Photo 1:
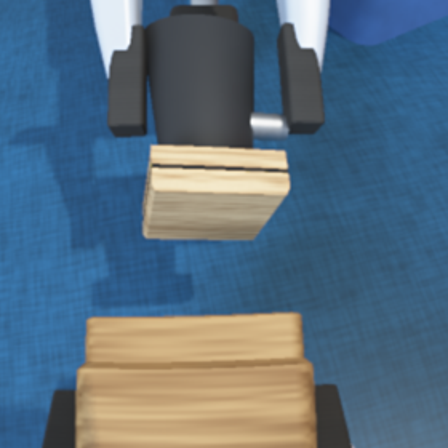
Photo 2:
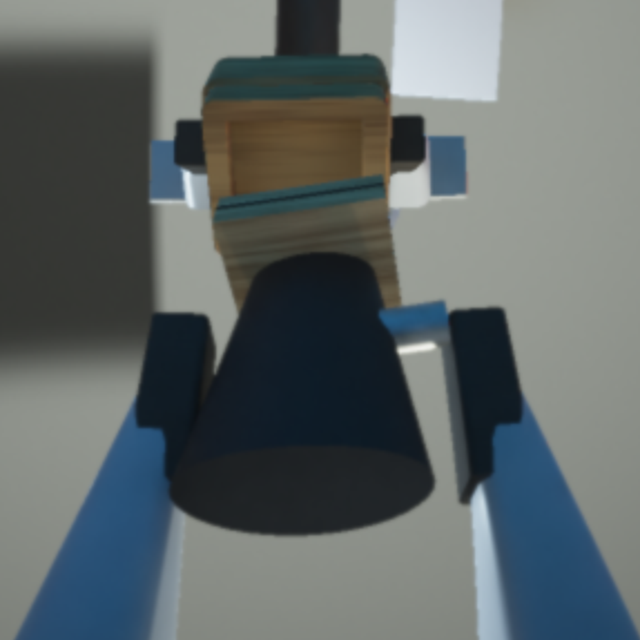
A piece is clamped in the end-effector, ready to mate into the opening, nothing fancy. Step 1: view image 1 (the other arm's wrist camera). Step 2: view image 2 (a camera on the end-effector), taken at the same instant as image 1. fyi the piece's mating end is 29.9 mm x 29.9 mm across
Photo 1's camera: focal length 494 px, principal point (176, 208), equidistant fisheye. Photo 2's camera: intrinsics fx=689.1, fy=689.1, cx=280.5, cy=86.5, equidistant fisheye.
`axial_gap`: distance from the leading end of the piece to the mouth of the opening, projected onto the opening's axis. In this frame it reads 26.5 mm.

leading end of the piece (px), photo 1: (210, 218)
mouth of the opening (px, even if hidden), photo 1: (194, 332)
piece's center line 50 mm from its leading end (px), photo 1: (200, 56)
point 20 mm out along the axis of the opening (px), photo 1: (192, 246)
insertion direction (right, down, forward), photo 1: [0.01, 0.92, -0.39]
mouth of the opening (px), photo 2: (296, 182)
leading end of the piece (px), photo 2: (314, 251)
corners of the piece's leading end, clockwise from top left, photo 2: (225, 196), (378, 174), (397, 299), (258, 316)
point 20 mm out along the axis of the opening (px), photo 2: (292, 229)
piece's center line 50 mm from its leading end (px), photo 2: (302, 451)
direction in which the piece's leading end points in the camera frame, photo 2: [0.07, -0.33, 0.94]
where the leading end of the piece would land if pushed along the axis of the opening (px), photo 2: (316, 185)
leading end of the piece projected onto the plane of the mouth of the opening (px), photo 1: (214, 331)
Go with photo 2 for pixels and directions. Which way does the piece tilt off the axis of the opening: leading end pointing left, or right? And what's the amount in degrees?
right, 1 degree
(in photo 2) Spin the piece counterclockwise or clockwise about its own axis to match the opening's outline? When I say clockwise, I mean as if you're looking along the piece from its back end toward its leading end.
clockwise
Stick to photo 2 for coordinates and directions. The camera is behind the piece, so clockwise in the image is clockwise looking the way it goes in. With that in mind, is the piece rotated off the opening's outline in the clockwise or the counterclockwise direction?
It's rotated off in the counterclockwise direction.
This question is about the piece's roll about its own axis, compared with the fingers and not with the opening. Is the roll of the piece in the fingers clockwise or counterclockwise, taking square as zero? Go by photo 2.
counterclockwise
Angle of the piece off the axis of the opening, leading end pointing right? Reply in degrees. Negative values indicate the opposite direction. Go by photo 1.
1
